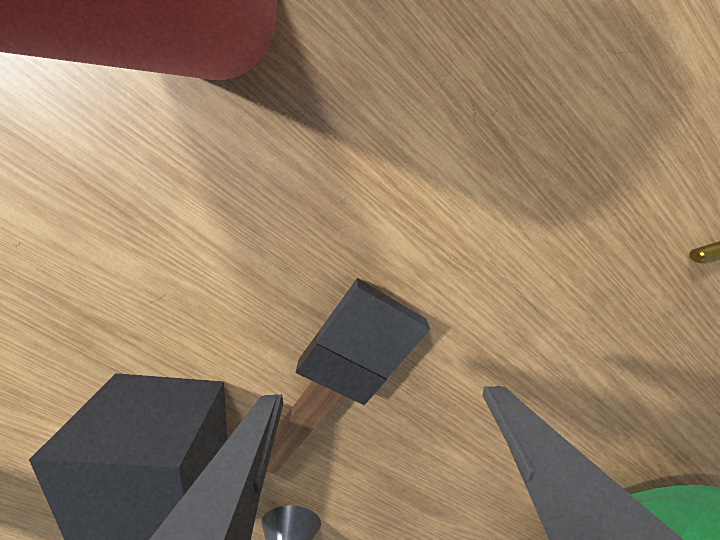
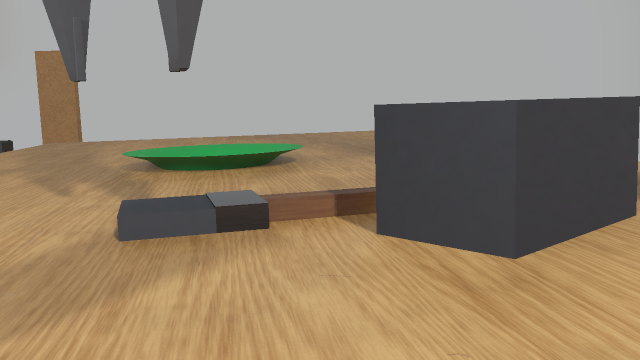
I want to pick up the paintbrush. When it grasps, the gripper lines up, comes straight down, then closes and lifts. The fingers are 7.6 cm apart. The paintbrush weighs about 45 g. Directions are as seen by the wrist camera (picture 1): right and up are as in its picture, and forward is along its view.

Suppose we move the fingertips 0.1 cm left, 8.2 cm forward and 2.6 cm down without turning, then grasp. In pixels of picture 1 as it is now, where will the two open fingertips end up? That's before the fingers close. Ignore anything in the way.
(313, 384) and (430, 379)

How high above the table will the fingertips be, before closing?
1.1 cm

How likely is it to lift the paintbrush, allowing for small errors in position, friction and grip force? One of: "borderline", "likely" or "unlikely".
borderline

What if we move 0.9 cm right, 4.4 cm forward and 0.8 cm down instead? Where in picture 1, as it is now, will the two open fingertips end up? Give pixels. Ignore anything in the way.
(322, 377) and (466, 371)

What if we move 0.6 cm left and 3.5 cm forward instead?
(289, 367) and (442, 362)

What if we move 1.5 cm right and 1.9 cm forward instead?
(327, 380) and (499, 373)

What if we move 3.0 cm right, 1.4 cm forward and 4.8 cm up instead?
(361, 270) and (537, 264)

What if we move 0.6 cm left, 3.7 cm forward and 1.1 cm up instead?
(289, 344) and (440, 339)

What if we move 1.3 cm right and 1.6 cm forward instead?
(322, 382) and (497, 376)

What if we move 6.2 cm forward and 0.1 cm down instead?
(310, 354) and (440, 349)
